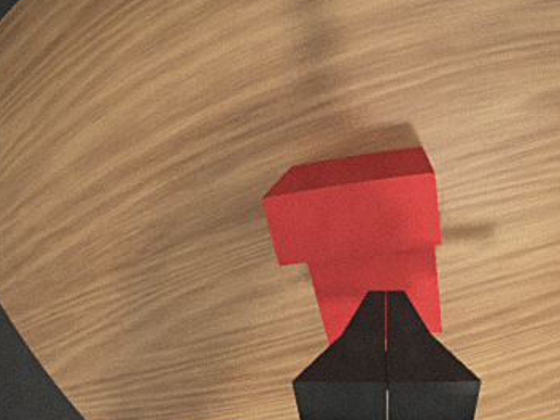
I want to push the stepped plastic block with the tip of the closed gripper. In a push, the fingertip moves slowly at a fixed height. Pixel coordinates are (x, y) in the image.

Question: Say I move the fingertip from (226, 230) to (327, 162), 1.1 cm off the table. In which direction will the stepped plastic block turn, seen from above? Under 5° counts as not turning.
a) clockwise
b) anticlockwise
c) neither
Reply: a
